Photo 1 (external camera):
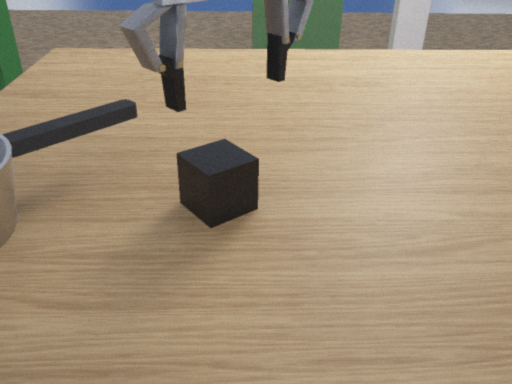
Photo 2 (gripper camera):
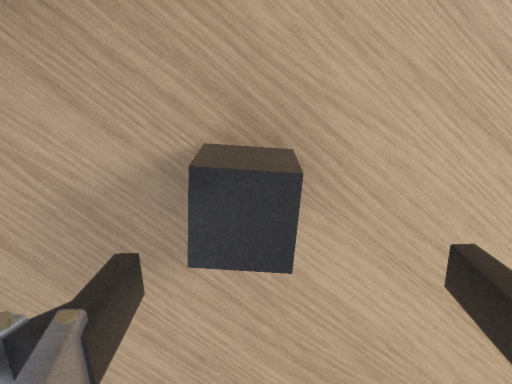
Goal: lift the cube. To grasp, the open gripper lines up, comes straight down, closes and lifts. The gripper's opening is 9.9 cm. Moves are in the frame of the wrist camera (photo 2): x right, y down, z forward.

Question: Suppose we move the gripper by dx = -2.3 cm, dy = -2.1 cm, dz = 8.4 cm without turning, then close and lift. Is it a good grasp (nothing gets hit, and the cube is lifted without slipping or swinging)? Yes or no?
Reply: Yes

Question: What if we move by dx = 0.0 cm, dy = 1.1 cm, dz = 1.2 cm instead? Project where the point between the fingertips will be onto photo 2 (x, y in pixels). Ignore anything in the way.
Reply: (290, 293)

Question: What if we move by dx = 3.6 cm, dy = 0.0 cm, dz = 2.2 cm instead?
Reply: (382, 258)

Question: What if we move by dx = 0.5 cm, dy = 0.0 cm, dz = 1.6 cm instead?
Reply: (303, 261)

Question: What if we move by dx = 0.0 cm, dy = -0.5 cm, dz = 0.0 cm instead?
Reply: (293, 253)
